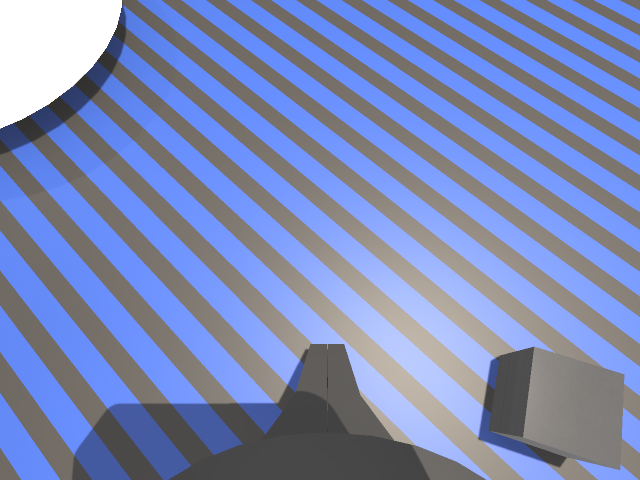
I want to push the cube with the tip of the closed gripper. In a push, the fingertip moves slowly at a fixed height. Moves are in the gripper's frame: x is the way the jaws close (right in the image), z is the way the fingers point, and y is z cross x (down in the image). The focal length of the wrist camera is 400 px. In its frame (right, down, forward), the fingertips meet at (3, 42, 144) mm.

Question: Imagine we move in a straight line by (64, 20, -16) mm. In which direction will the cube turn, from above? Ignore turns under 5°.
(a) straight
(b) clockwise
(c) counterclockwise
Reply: c
